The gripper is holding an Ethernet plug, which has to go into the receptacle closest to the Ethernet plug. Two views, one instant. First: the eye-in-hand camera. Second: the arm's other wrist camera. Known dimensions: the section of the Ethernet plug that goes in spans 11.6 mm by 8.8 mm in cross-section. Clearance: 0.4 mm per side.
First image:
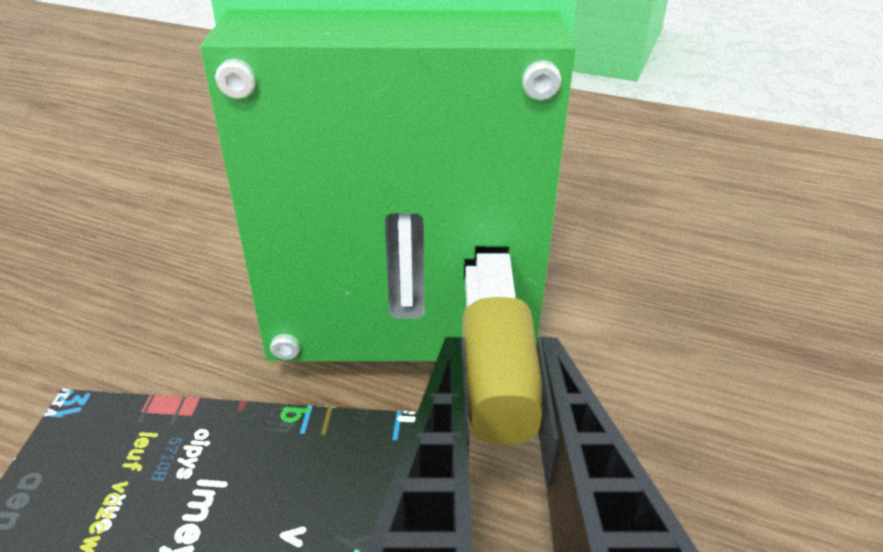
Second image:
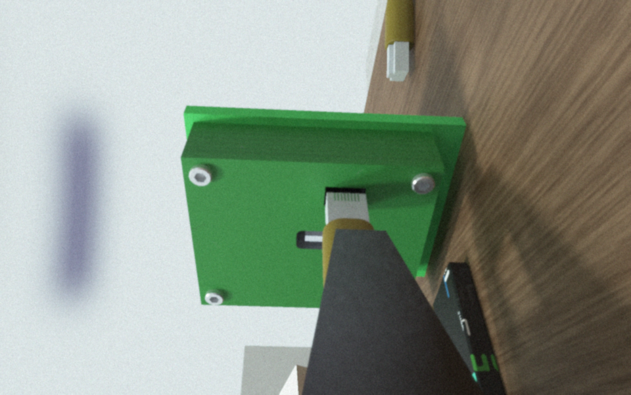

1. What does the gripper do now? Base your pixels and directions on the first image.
It's lined up and straight, so push it straight in.

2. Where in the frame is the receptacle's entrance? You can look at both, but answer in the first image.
(490, 269)

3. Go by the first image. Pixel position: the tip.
(491, 275)

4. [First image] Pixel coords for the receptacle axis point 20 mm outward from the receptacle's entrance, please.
(497, 331)

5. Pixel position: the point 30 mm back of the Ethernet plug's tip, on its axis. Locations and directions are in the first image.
(501, 377)

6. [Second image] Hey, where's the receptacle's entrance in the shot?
(344, 197)

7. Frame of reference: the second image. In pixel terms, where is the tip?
(345, 201)

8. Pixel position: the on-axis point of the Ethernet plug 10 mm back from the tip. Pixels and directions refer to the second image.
(347, 223)

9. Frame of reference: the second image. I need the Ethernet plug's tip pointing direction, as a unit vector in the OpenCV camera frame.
[-0.01, -0.63, 0.78]

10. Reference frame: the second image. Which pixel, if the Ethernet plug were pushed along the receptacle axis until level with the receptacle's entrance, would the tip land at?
(344, 196)

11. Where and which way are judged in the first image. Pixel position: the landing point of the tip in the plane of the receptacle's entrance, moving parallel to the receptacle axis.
(491, 269)
